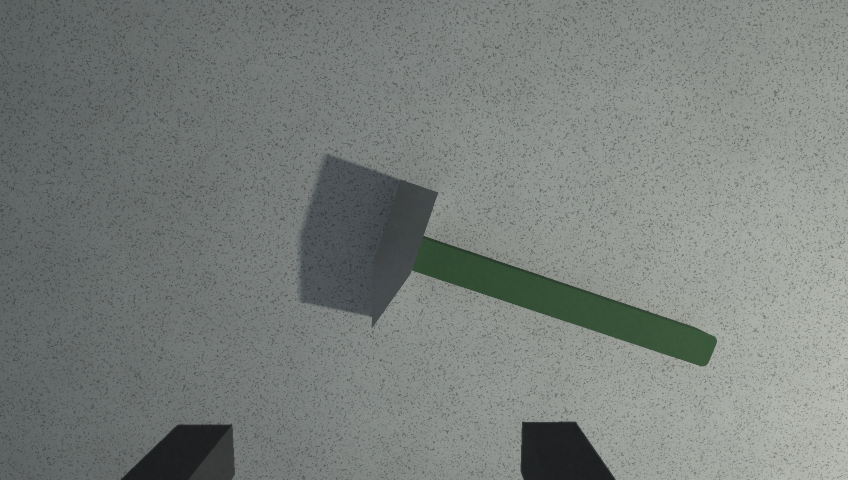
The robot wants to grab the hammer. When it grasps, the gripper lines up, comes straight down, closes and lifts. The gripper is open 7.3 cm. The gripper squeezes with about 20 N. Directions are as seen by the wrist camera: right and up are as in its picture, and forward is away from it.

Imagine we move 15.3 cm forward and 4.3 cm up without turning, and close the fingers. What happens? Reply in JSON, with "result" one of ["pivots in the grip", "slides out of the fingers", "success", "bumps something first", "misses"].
{"result": "bumps something first"}
